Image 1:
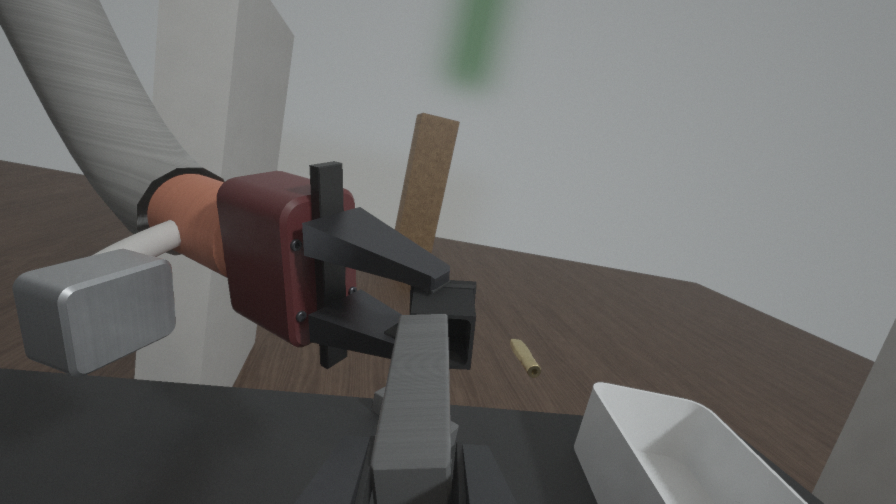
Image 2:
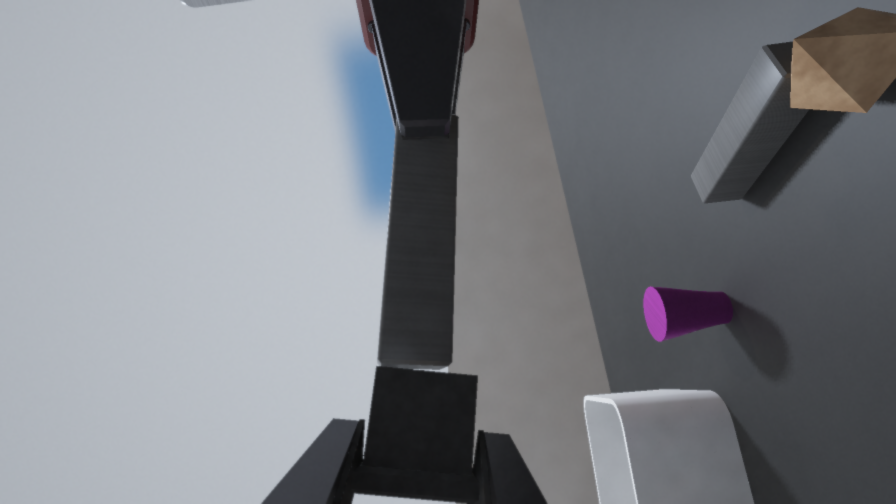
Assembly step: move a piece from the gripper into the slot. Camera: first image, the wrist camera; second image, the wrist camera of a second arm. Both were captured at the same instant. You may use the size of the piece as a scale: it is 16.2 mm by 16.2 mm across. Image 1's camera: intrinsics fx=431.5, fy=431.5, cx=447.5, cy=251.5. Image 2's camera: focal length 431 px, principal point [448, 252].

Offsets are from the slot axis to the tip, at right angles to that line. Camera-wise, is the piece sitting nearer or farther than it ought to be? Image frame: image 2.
nearer

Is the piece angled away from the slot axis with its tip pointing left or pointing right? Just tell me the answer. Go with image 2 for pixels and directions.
right

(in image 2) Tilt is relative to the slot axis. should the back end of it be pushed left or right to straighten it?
right

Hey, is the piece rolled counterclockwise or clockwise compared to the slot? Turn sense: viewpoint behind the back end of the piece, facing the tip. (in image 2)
counterclockwise

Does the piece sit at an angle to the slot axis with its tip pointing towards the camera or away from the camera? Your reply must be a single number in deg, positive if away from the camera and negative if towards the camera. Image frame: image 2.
0

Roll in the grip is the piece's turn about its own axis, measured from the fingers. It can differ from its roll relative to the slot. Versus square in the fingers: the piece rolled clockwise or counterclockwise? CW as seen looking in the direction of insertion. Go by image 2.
counterclockwise
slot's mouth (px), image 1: [441, 342]
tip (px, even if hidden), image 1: [424, 334]
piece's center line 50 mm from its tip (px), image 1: [415, 443]
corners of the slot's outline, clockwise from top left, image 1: [414, 316], [471, 319], [466, 366], [412, 363]
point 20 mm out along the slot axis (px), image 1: [441, 380]
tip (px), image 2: [412, 367]
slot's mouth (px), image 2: [426, 373]
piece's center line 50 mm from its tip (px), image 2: [423, 173]
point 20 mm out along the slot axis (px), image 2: [434, 293]
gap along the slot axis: 0.1 cm
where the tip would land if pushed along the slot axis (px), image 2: [412, 370]
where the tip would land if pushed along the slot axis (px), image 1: [424, 333]
